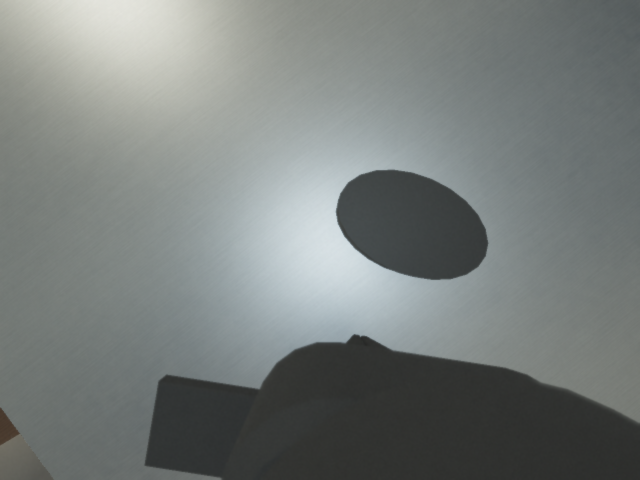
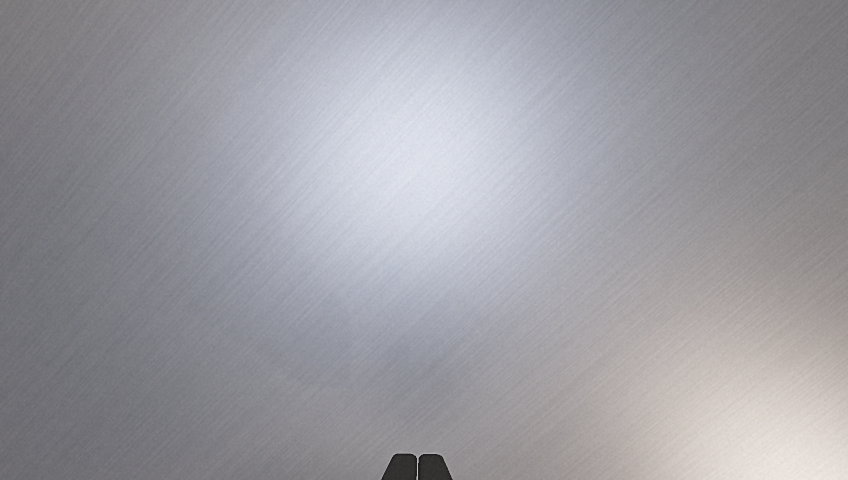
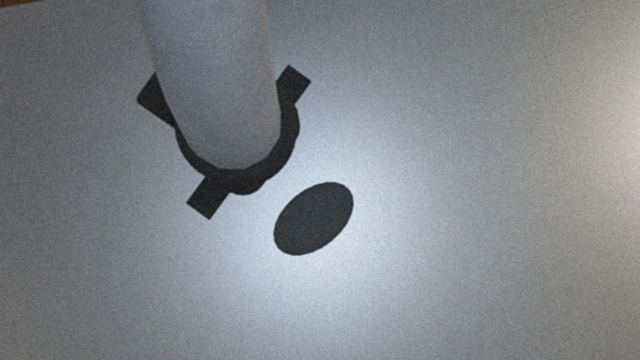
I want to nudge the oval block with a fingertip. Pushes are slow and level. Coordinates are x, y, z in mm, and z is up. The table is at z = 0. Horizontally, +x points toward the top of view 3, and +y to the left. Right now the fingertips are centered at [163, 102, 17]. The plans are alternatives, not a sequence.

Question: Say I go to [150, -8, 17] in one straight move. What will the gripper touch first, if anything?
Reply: Nothing

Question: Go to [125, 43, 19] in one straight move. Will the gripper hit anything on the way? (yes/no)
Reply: yes

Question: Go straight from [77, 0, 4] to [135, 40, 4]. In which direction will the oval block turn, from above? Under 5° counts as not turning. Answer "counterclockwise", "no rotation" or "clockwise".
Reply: counterclockwise

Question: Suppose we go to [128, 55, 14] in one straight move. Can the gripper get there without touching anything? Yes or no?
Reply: No

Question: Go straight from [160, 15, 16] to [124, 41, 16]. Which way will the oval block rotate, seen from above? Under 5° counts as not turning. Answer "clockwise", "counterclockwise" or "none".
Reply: none

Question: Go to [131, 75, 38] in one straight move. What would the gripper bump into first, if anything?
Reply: Nothing

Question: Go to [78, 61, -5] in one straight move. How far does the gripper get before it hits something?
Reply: About 41 mm
